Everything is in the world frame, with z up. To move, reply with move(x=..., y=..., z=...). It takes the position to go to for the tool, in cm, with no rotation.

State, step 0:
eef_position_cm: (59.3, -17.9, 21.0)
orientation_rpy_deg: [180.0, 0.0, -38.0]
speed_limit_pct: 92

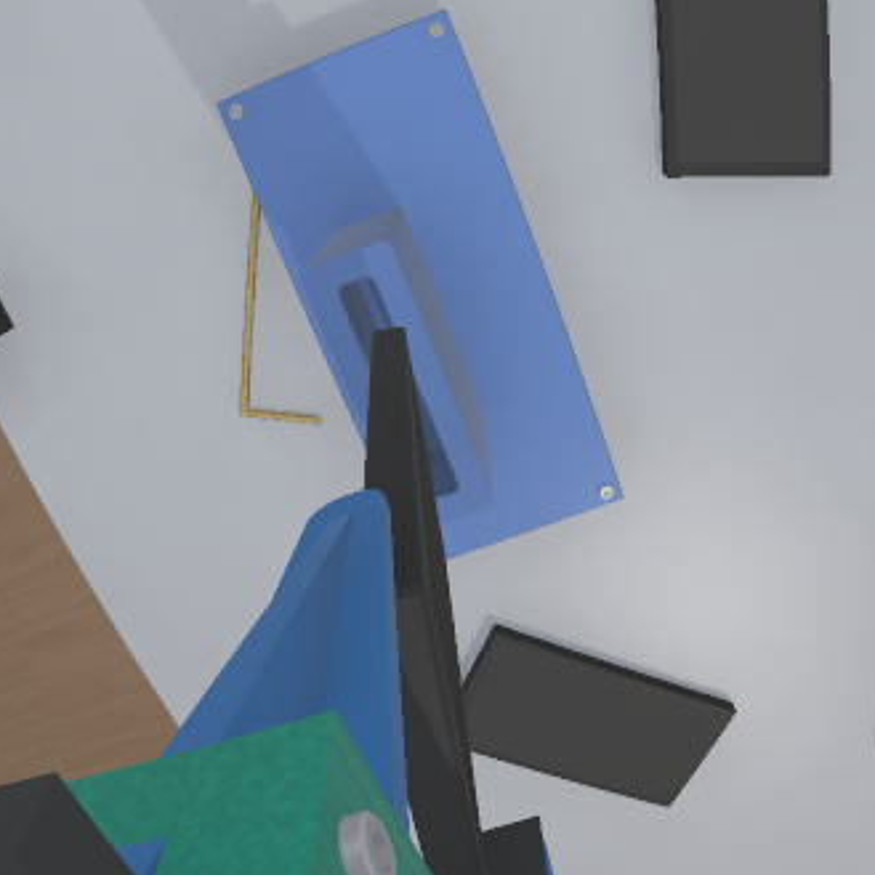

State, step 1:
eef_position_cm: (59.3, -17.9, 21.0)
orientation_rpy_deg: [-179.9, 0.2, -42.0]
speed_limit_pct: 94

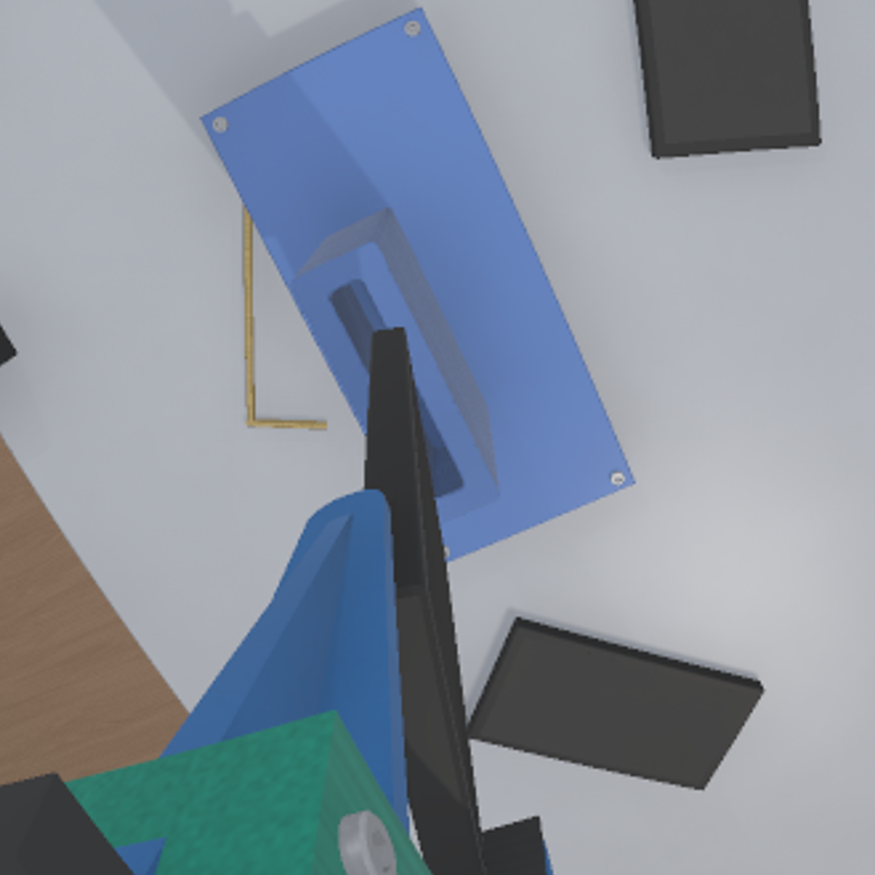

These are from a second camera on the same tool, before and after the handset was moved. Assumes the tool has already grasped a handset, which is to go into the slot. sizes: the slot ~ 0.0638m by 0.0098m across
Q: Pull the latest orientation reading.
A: [-179.9, 0.2, -42.0]

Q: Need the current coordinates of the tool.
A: (59.3, -17.9, 21.0)
